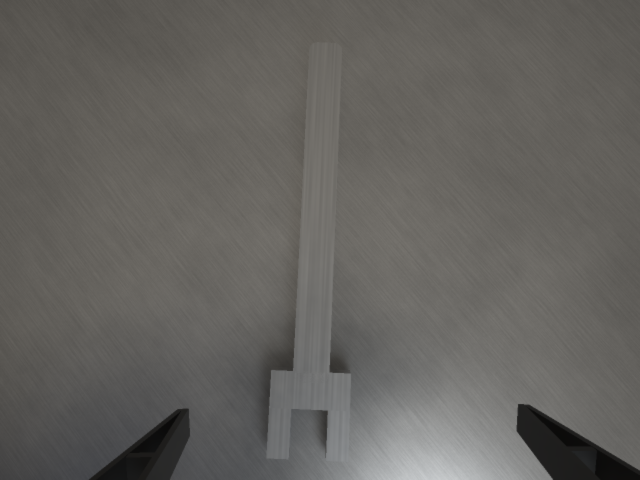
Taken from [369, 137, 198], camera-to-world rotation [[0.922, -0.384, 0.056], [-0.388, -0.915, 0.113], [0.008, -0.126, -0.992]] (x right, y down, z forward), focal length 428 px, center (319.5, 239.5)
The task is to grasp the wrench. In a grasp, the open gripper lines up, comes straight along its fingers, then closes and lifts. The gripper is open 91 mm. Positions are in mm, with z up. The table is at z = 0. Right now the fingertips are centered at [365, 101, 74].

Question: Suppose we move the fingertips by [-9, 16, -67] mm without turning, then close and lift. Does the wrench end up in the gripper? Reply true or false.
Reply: true

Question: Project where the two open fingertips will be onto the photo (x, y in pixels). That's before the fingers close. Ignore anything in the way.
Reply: [202, 350] and [410, 347]

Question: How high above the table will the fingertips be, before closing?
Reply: 6 mm
